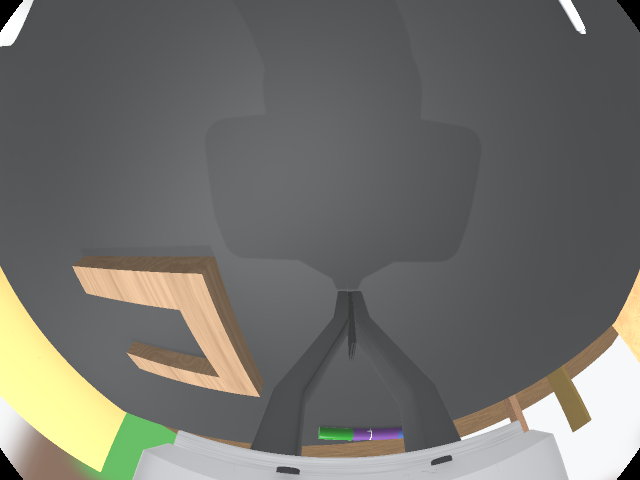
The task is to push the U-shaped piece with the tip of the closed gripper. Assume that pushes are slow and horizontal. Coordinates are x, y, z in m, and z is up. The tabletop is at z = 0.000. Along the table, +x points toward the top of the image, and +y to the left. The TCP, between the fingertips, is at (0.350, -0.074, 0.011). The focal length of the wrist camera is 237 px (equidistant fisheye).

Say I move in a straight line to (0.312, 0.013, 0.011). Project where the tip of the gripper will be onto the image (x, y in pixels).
(203, 335)

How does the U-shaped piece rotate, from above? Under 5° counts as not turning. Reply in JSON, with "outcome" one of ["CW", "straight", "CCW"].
{"outcome": "straight"}
